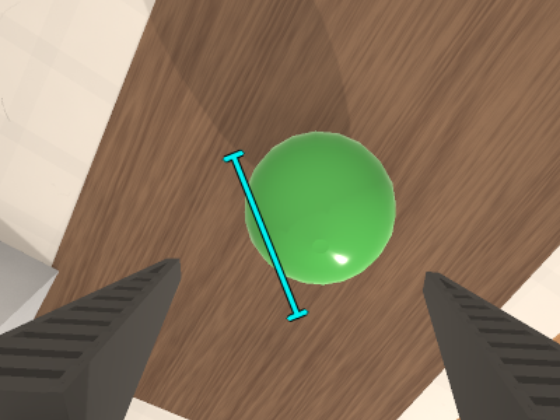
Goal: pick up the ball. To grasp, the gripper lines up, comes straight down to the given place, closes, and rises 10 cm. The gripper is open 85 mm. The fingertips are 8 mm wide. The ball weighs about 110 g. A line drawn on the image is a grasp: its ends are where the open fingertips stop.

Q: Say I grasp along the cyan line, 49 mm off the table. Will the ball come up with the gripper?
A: No.
